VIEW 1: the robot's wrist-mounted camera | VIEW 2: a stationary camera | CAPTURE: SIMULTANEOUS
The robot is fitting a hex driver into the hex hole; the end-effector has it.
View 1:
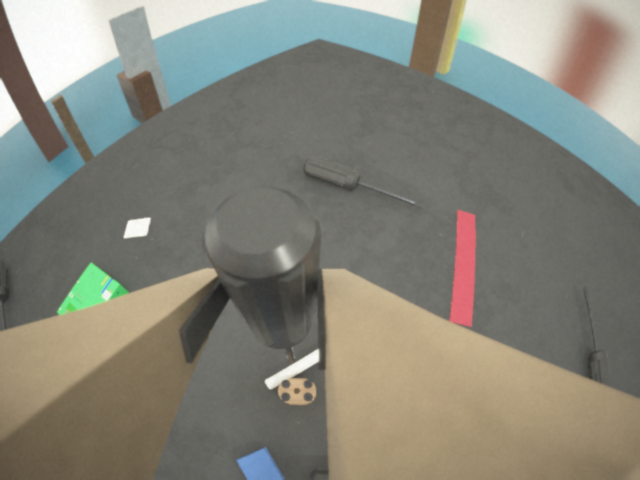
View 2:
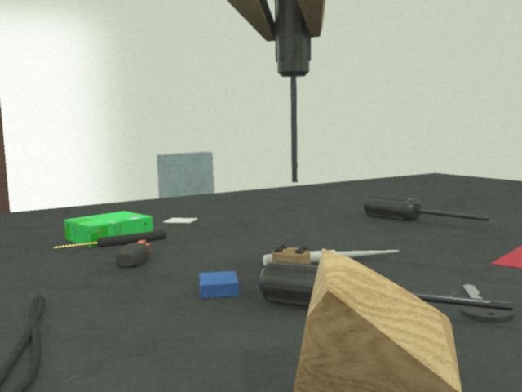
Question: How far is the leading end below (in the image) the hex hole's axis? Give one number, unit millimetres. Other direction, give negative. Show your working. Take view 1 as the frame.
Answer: Leading end at (291, 361), hex hole at (296, 390)
Gap along the axis ≈ 45.0 mm
Pushed straight in, it lands at (296, 373)
Its miss has a component of 17.0 px up in the image
Scale that way ≈ 1.38 px/mm
Offset = 17.0 / 1.38 = 12.3 mm
So: -12.3
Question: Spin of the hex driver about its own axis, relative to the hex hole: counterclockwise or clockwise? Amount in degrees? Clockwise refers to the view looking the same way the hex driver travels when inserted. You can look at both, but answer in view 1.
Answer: Unclear from this view: somewhere between 11 deg clockwise and 29 deg counterclockwise. I'd look again from closer, or from another side.
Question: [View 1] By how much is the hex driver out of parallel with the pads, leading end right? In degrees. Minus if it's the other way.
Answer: -1
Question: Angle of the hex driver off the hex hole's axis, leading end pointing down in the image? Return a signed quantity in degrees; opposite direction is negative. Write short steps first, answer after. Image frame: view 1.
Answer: Leading end at (291, 361)
50 mm back along its center line: (285, 337)
If it were straight, that would be at (283, 336)
The difference has a component of 1.1 px down in the image
At about 2.3 px/mm, that's 1.1 / 2.3 = 0.5 mm
Its tail end leans asin(0.5 / 50) = 1° that way, so its leading end points up in the image
So: -1
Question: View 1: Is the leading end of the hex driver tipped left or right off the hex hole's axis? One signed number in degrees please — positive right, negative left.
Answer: -1
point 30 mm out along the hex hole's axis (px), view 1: (294, 385)
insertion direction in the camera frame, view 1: [-0.02, 0.56, 0.83]
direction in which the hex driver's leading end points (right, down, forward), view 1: [-0.03, 0.56, 0.83]
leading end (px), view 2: (294, 182)
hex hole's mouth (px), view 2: (290, 250)
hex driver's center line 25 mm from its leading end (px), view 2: (294, 146)
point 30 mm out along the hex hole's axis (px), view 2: (289, 206)
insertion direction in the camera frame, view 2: [0.03, 0.99, 0.13]
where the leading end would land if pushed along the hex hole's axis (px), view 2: (296, 246)
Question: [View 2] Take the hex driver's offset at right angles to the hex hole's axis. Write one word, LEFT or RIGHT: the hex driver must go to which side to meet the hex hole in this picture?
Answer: LEFT
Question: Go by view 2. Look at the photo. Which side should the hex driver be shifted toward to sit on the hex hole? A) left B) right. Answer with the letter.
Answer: A
